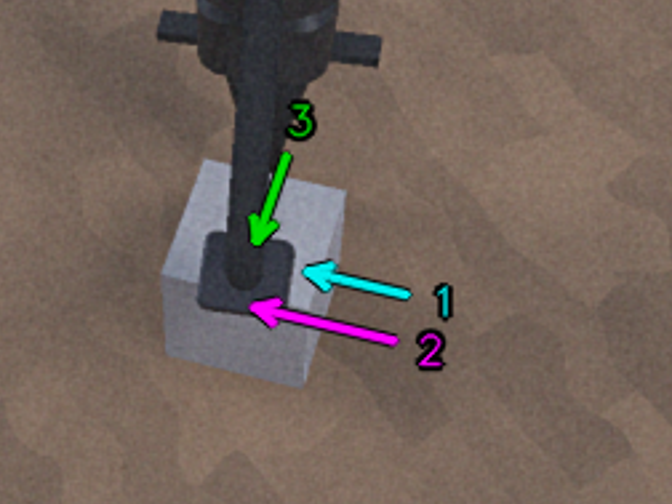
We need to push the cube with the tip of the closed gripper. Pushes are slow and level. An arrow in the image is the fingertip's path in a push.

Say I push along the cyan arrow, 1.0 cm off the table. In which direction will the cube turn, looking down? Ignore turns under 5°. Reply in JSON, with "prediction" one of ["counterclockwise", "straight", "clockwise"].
{"prediction": "counterclockwise"}
